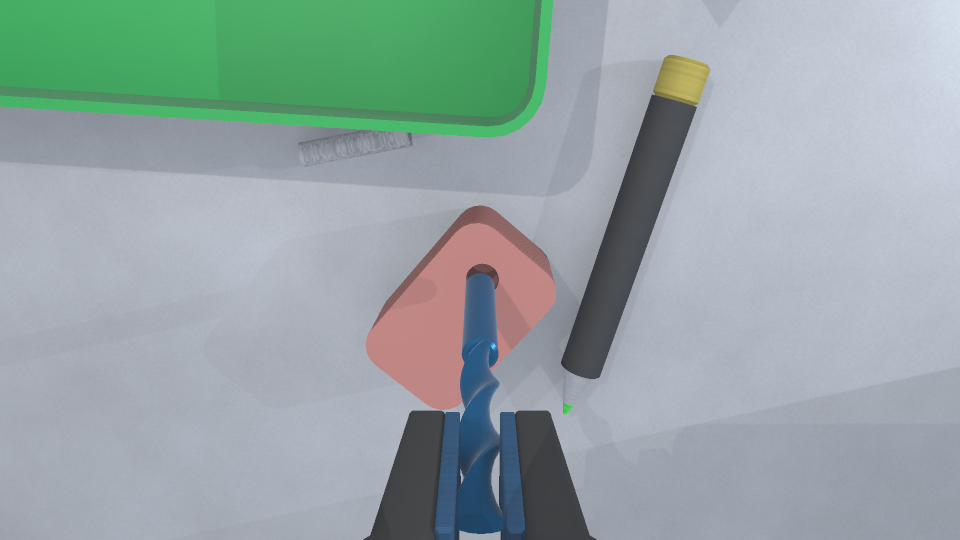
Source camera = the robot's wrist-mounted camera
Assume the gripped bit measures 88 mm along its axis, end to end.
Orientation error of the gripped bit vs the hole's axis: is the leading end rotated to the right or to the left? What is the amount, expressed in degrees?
Left, 2 degrees
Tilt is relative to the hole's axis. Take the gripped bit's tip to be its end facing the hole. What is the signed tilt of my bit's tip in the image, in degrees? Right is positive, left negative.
-2°
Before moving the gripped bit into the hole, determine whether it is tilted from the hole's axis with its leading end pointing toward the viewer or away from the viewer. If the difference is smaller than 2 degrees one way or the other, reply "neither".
Toward
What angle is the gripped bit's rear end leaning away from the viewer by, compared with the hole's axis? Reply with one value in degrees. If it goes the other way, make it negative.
3
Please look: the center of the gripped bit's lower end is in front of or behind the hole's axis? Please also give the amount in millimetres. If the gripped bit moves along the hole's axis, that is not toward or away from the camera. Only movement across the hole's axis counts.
In front, 0.3 mm
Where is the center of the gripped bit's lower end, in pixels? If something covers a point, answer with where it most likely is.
[480, 285]
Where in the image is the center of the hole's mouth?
[482, 279]
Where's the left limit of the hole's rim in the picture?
[465, 277]
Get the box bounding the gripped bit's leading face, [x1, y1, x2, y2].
[468, 274, 491, 296]
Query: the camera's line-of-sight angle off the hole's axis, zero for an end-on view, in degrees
17 degrees
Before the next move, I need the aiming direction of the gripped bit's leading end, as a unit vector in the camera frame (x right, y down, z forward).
[0.00, -0.33, 0.94]
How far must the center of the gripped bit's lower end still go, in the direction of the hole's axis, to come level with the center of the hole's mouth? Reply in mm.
6.7 mm
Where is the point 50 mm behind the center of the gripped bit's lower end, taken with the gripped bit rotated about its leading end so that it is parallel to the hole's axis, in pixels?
[471, 366]
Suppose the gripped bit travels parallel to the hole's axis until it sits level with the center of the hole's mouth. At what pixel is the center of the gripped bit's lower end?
[480, 278]
